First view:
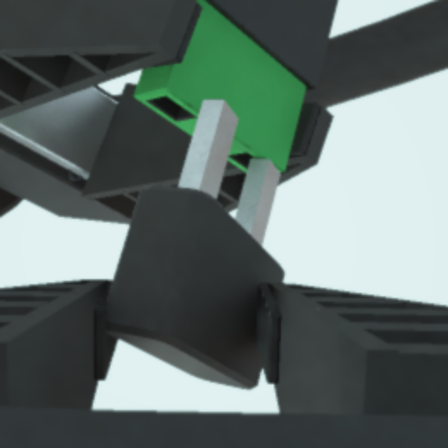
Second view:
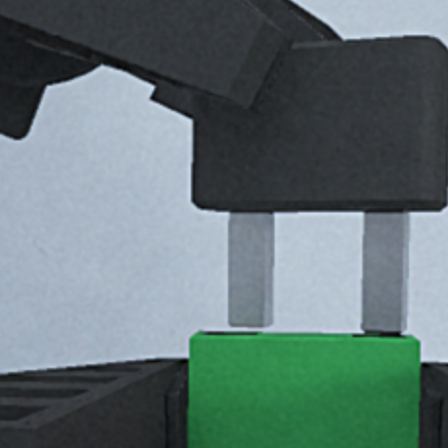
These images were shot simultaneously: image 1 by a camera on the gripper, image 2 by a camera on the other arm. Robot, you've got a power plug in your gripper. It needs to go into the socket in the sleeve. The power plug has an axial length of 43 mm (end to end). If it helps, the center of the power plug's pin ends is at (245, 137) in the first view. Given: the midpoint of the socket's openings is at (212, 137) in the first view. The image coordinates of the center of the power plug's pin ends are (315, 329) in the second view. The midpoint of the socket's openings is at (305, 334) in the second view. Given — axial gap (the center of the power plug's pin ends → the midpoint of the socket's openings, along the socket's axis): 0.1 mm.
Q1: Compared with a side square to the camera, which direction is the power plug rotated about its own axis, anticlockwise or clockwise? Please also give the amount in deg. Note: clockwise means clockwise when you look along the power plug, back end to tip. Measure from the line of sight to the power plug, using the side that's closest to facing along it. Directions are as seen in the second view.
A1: 18° clockwise

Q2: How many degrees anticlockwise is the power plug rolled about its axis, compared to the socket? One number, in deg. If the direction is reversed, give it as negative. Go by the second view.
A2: -19

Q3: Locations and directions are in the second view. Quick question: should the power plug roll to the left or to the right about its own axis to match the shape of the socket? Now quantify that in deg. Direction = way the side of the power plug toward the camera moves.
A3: 19° right

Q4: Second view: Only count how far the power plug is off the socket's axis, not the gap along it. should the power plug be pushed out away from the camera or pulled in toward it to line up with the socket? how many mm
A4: pulled in toward the camera, 7 mm

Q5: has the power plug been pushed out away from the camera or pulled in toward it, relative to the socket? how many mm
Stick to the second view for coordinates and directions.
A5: pushed out away from the camera, 7 mm

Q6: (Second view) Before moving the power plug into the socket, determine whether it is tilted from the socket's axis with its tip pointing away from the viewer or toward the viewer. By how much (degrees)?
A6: 0°

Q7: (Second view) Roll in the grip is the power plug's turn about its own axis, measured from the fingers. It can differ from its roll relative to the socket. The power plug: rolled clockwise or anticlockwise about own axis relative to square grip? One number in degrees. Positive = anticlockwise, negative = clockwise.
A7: 27
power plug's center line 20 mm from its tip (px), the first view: (218, 238)
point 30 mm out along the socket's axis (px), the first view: (169, 287)
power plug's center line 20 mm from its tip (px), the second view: (317, 200)
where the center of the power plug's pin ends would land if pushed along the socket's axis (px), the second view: (315, 330)
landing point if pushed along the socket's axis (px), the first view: (245, 136)

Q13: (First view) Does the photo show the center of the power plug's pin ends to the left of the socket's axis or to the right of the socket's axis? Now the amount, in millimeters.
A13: 6 mm right

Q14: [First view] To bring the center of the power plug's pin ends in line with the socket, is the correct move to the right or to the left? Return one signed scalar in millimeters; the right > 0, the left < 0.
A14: -6
